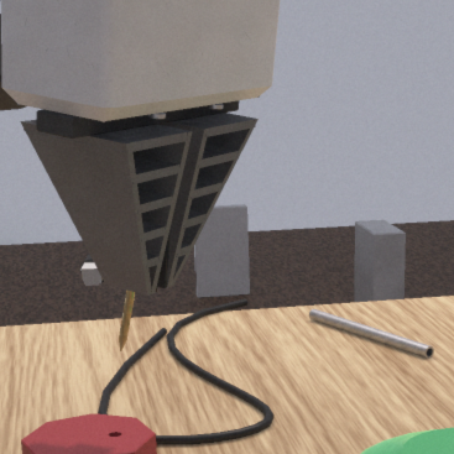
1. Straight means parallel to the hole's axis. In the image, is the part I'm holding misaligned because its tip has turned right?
No
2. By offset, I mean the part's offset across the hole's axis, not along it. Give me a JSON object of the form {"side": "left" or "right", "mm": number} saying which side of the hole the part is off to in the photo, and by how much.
{"side": "right", "mm": 4.2}
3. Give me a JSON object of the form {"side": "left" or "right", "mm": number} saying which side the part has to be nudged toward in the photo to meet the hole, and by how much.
{"side": "left", "mm": 4.2}
